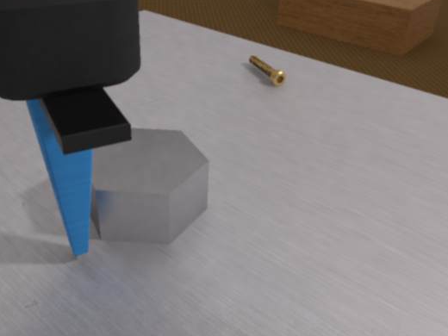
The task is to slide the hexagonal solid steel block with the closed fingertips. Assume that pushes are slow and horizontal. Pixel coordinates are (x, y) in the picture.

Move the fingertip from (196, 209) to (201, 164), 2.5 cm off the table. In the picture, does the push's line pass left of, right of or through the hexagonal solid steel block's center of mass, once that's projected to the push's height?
Right of it

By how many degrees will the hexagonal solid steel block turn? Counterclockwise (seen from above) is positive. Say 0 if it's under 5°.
20
